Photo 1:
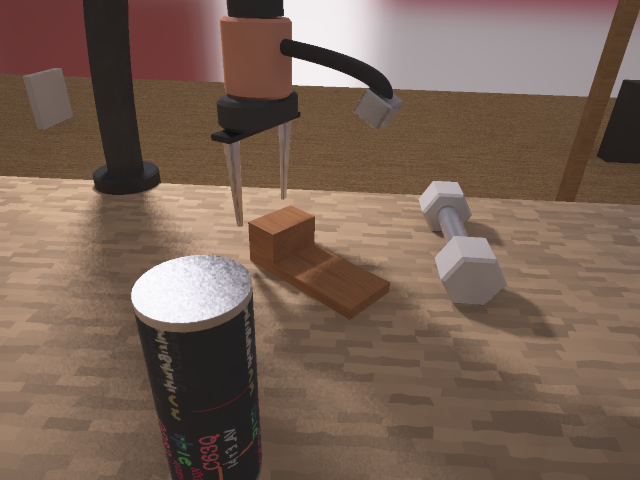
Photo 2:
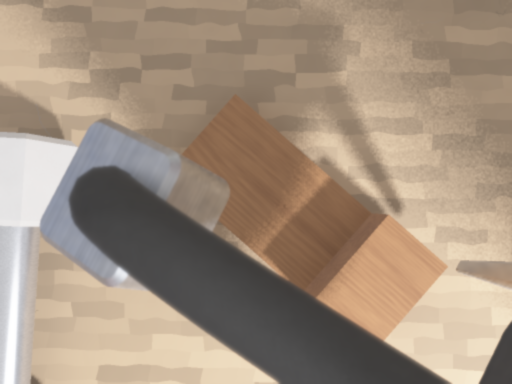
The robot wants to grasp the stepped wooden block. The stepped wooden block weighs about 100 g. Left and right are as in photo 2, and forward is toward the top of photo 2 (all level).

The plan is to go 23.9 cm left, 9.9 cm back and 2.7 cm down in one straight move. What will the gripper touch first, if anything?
The stepped wooden block
